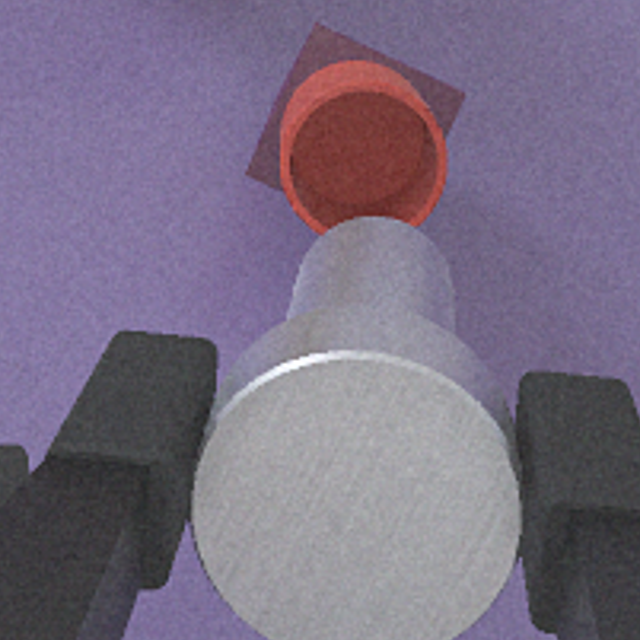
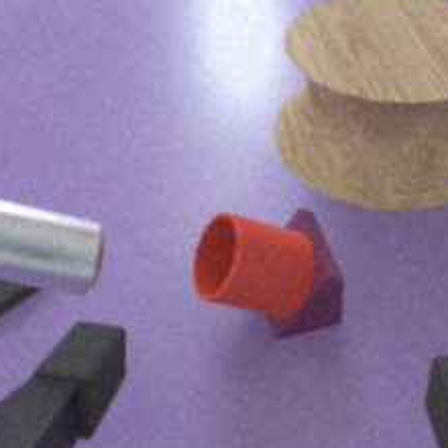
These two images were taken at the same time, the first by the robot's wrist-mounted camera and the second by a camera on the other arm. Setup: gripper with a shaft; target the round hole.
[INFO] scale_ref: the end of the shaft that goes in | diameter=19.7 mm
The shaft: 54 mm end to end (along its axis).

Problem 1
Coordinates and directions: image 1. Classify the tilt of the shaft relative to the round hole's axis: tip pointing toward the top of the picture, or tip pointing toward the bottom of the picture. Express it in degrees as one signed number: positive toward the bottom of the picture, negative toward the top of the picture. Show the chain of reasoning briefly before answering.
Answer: Tip at (374, 286)
50 mm back along its center line: (357, 490)
If it were straight, that would be at (411, 453)
The difference has a component of 37.9 px toward the bottom of the picture
At about 10.9 px/mm, that's 37.9 / 10.9 = 3.5 mm
Its tail end leans asin(3.5 / 50) = 4° that way, so its tip points toward the top of the picture
Answer: -4

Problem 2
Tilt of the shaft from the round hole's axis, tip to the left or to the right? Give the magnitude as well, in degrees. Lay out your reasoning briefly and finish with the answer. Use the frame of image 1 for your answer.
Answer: Tip at (374, 286)
50 mm back along its center line: (357, 490)
If it were straight, that would be at (411, 453)
The difference has a component of 54.1 px to the left
At about 11.23 px/mm, that's 54.1 / 11.23 = 4.8 mm
Its tail end leans asin(4.8 / 50) = 6° that way, so its tip points to the right
Answer: 6° right

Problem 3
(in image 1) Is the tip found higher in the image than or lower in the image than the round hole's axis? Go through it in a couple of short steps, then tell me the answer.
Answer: Tip at (374, 286), round hole at (364, 164)
Gap along the axis ≈ 31.9 mm
Pushed straight in, it lands at (361, 224)
Its miss has a component of 59.7 px toward the bottom of the picture
Scale that way ≈ 6.5 px/mm
Offset = 59.7 / 6.5 = 9.2 mm
Answer: lower

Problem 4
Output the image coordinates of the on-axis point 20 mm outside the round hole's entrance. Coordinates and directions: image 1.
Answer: (372, 194)

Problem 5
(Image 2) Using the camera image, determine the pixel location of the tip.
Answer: (95, 260)

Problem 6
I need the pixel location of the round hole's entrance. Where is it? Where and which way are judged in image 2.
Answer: (214, 255)

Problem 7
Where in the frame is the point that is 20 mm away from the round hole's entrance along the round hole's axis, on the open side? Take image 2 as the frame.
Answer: (148, 239)

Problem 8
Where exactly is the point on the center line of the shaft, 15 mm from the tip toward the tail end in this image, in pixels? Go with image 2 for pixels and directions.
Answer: (39, 248)

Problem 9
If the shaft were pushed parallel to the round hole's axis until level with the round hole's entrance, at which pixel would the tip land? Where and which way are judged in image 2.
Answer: (202, 285)
